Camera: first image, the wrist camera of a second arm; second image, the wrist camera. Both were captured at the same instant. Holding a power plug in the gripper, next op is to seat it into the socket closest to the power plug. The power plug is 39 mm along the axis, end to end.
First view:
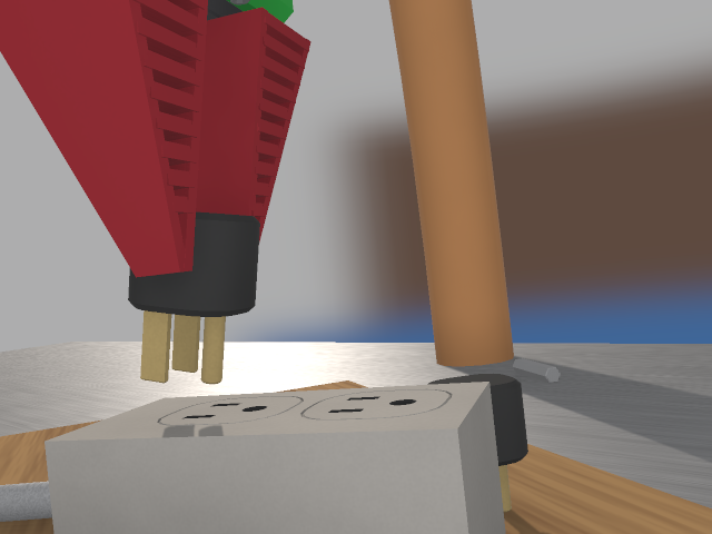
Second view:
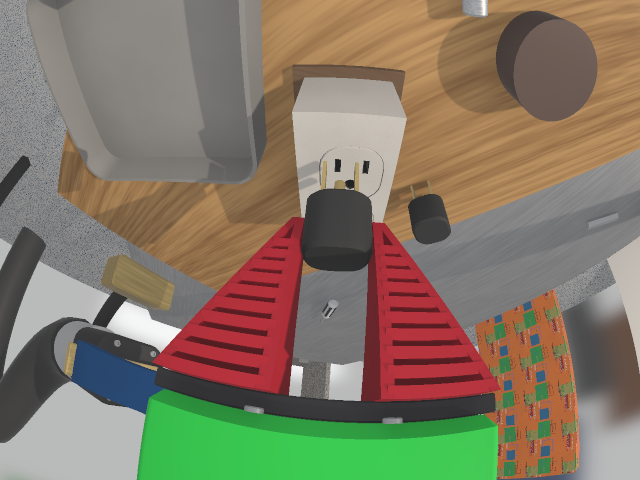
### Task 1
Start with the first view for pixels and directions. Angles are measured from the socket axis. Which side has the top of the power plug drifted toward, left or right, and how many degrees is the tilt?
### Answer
Right, 9°
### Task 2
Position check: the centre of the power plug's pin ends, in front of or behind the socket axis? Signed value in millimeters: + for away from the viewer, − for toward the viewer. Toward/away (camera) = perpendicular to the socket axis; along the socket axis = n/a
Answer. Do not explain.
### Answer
-0.6
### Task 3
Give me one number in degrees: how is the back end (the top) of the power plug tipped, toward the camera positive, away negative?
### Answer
+6°
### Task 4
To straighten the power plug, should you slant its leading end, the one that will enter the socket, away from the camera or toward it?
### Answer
toward
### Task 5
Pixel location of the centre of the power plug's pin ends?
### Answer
(189, 378)
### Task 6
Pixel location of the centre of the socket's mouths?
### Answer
(232, 409)
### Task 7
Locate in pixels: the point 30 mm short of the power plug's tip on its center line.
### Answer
(196, 250)
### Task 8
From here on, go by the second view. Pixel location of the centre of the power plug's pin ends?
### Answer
(340, 174)
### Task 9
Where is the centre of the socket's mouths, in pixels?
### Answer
(351, 175)
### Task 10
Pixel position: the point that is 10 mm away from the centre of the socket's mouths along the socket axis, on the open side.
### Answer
(351, 189)
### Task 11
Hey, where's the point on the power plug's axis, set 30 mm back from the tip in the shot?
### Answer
(337, 238)
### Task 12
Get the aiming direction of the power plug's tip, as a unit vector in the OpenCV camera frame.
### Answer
[0.07, -0.90, 0.43]
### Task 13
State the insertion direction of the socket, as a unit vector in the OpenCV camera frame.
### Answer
[0.07, -0.81, 0.58]
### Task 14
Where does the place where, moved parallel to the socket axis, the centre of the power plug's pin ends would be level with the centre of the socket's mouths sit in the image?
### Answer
(340, 161)
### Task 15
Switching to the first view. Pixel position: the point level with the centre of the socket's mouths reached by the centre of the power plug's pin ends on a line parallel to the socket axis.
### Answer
(192, 415)
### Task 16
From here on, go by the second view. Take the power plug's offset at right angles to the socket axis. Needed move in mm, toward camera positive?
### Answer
-7.8 mm
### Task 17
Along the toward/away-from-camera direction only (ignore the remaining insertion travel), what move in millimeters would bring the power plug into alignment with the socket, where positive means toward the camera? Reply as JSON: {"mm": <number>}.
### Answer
{"mm": -7.8}
